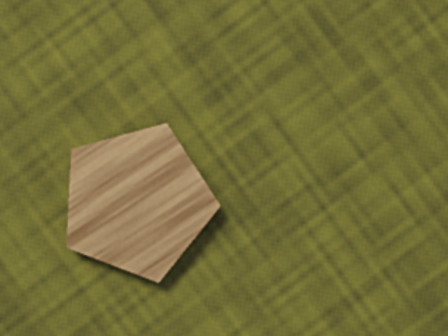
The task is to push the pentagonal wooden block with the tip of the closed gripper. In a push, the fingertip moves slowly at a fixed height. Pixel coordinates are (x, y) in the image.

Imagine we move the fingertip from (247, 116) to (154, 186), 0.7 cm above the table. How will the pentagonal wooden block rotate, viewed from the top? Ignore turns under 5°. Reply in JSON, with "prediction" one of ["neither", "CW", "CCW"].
{"prediction": "neither"}
